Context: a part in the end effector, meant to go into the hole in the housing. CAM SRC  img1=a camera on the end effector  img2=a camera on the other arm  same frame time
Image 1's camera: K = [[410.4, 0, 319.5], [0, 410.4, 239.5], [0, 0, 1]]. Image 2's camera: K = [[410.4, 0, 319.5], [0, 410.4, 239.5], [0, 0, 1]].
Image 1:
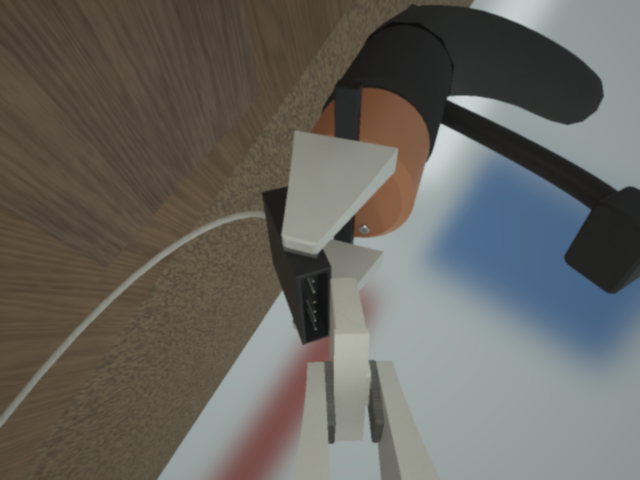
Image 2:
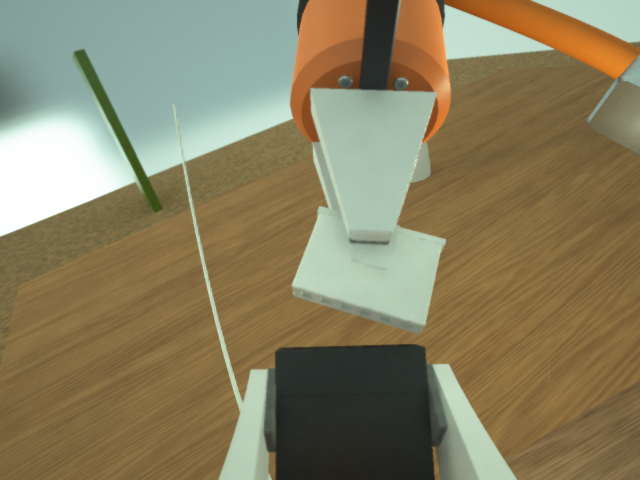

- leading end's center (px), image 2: (355, 310)

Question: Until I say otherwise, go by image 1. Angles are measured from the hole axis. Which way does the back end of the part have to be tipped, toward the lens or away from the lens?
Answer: Away from the lens

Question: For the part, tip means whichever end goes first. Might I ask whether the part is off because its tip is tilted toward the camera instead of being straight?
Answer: No
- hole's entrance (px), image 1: (315, 310)
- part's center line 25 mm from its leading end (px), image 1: (348, 382)

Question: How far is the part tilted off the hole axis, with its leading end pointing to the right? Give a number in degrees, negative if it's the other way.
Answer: +12
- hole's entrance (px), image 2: (348, 346)
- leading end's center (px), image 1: (342, 326)
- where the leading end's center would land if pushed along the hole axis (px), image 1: (331, 302)
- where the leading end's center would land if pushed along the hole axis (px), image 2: (357, 347)

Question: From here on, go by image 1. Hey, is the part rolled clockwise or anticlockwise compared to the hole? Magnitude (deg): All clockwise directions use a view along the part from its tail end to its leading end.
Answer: clockwise, 5 degrees
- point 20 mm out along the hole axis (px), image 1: (336, 358)
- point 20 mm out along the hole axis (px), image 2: (346, 279)
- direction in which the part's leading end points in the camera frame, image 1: [-0.03, -0.45, 0.89]
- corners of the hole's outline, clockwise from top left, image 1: (300, 279), (327, 271), (328, 335), (306, 342)
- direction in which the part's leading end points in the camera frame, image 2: [-0.31, 0.83, -0.46]

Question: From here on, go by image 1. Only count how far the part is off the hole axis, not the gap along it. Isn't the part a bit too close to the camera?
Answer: Yes

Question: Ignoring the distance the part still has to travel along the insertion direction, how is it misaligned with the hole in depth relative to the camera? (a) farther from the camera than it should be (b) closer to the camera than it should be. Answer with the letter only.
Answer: b
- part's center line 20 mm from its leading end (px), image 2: (372, 251)
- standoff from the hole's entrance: 10.5 mm
